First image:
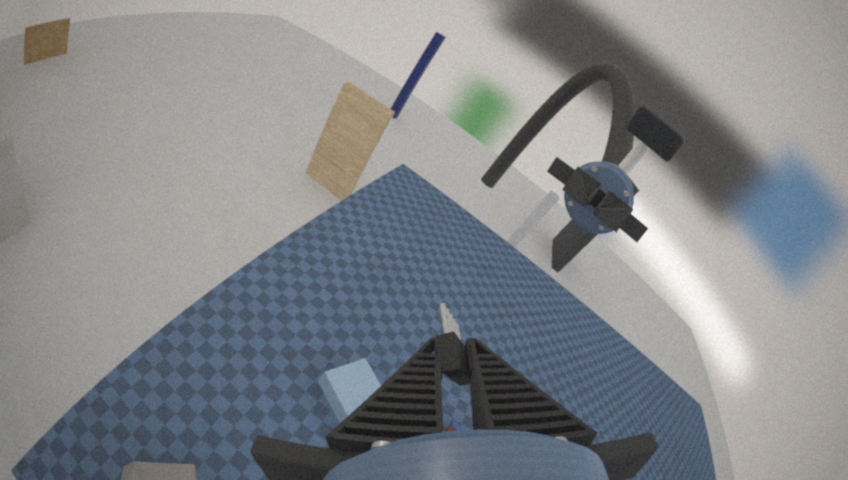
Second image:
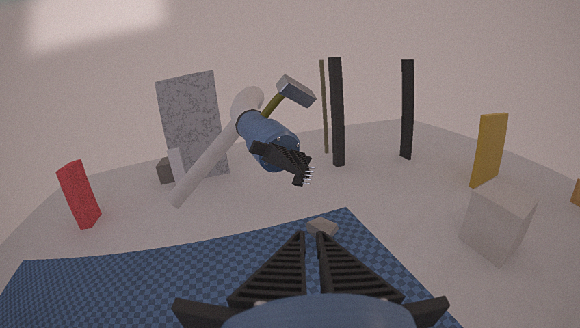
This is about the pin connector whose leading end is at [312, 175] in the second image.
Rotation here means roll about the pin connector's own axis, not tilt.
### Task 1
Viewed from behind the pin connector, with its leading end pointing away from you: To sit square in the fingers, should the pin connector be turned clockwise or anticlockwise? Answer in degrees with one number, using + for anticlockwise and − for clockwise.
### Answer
-18
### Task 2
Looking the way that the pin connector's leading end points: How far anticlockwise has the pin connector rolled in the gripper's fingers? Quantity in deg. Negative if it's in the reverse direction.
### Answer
18
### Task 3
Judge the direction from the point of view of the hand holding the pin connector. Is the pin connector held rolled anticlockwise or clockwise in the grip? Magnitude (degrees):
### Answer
anticlockwise, 18°
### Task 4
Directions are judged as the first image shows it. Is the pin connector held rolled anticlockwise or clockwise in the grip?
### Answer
anticlockwise
